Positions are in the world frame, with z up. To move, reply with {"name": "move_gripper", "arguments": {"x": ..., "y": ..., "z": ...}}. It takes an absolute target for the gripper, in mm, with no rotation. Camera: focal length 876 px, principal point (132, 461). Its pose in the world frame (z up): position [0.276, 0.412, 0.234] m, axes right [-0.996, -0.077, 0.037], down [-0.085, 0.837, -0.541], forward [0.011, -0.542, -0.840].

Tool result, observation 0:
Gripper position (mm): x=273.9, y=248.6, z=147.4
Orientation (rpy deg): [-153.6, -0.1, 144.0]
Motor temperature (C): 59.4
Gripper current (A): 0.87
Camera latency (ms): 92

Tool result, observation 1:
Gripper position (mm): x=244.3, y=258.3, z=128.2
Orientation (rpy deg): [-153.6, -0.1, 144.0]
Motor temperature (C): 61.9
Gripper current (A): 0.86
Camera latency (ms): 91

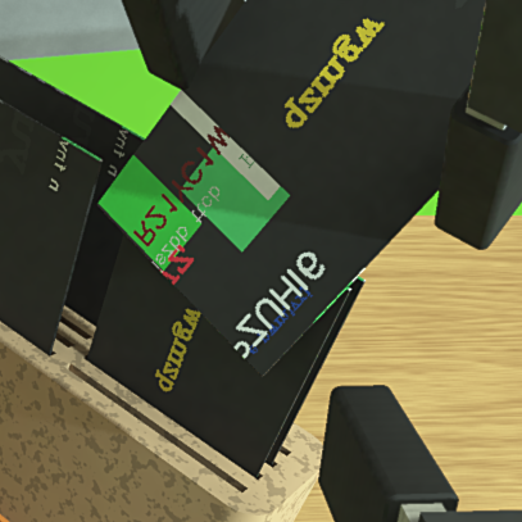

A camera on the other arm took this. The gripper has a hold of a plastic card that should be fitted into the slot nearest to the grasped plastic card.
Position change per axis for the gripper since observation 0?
x=-29.6, y=9.7, z=-19.2
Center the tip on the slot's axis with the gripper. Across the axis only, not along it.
{"name": "move_gripper", "arguments": {"x": 239.5, "y": 261.0, "z": 127.9}}
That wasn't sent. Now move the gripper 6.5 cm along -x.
{"name": "move_gripper", "arguments": {"x": 179.3, "y": 258.3, "z": 128.2}}
